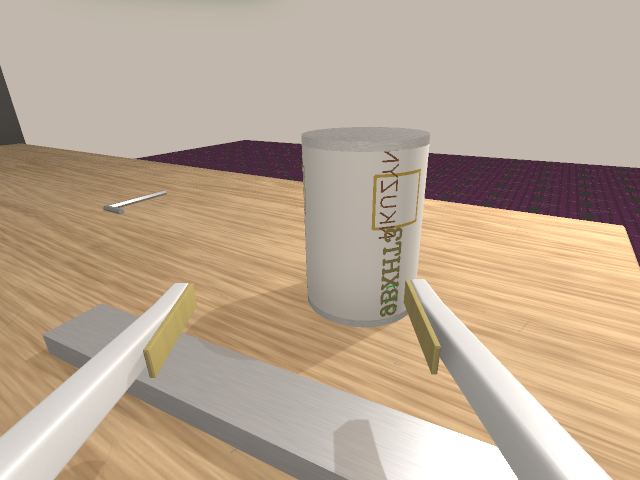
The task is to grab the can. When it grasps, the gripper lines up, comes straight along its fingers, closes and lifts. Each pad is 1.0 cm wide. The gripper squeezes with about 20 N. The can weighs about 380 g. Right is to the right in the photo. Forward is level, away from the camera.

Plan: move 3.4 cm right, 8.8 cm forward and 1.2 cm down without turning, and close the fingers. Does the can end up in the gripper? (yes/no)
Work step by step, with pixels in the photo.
Open fingertips: (295, 236) and (425, 234)
Their height above the table: 4.8 cm
Way in: clear.
The fingers overlap it by 3.1 cm from their tips.
Width at the pads: 7.2 cm
Once gripped, the pads press on it about 10° from head-on.
Weight: about 380 g
Center of mass: (362, 221)
The pads can hold that.
Answer: yes

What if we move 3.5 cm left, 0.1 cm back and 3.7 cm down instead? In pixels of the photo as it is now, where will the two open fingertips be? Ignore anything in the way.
(128, 370) and (318, 368)

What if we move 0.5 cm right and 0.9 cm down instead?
(211, 313) and (415, 310)

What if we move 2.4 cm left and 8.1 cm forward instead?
(198, 224) and (334, 222)

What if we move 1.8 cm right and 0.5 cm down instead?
(241, 304) and (448, 300)

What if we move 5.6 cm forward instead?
(228, 240) and (381, 237)

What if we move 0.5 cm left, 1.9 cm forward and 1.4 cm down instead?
(201, 300) and (381, 297)

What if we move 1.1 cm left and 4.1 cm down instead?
(185, 374) and (373, 371)

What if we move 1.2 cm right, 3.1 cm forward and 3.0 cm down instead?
(247, 313) and (410, 310)
